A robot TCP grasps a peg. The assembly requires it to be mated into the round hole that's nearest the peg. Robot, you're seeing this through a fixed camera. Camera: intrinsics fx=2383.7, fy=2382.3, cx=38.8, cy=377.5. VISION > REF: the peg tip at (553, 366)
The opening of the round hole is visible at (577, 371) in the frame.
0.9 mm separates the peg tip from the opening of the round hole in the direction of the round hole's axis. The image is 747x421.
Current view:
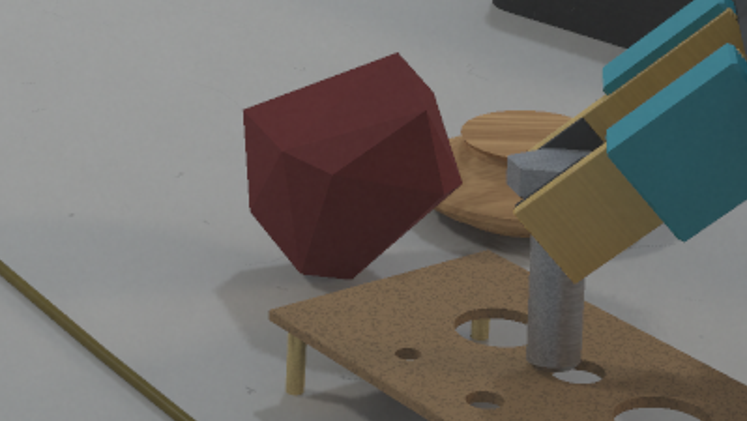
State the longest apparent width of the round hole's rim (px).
56 px

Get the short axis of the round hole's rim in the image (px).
24 px

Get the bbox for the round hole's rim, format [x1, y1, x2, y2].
[549, 359, 605, 383]

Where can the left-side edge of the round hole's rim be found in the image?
(549, 368)

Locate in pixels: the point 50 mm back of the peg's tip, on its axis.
(561, 166)

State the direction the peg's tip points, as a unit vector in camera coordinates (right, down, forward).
[0.02, 0.95, 0.30]

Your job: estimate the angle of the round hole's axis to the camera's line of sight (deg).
64°

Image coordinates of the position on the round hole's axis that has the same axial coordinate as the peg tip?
(577, 367)

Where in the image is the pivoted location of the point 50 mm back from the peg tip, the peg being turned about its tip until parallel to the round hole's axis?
(572, 176)

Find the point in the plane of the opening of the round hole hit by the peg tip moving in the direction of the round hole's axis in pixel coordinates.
(552, 370)

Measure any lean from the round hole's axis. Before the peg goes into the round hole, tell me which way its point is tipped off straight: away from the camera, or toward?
Toward

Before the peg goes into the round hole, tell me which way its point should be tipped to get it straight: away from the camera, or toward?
Away

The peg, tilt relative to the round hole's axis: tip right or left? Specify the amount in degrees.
right, 3°

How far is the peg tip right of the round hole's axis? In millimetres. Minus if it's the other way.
-5.9

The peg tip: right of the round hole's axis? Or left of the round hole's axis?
left
